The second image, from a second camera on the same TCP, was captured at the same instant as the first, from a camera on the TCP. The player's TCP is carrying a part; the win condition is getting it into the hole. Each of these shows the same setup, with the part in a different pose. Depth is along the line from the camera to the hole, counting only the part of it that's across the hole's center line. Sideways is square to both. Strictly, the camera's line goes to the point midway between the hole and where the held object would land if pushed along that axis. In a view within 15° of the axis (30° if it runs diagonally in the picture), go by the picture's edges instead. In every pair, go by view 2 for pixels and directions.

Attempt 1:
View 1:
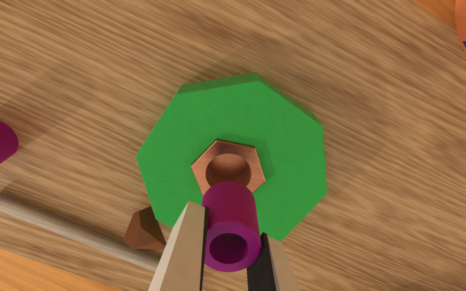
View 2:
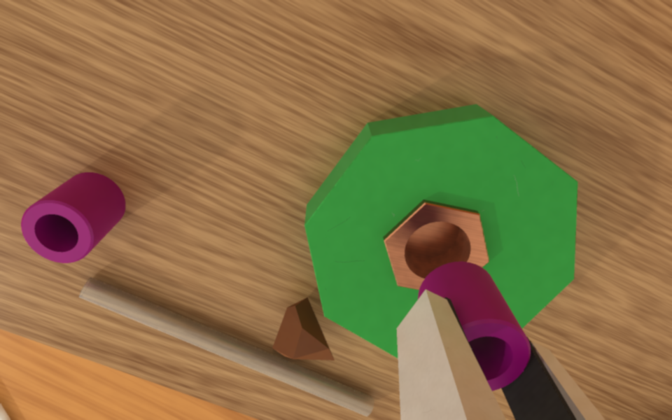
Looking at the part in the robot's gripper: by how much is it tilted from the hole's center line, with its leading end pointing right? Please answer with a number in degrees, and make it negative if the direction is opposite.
0.0
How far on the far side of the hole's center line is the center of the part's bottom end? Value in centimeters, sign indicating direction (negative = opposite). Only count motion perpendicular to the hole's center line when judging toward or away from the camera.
0.00
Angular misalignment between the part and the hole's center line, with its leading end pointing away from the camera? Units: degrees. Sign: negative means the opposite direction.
0.0

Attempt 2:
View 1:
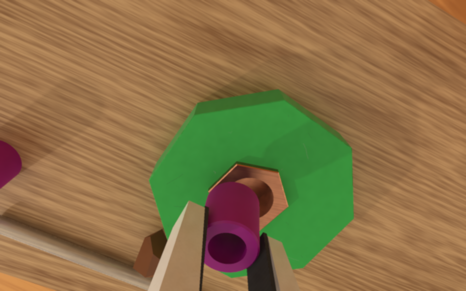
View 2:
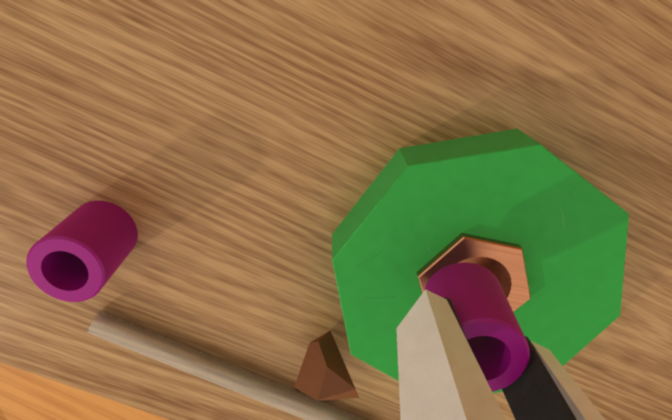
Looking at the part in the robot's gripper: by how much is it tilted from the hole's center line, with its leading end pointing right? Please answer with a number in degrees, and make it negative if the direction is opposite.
3.8
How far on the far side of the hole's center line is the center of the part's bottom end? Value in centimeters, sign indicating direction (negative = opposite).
-0.77
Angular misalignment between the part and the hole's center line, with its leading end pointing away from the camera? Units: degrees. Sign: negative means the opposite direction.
3.1
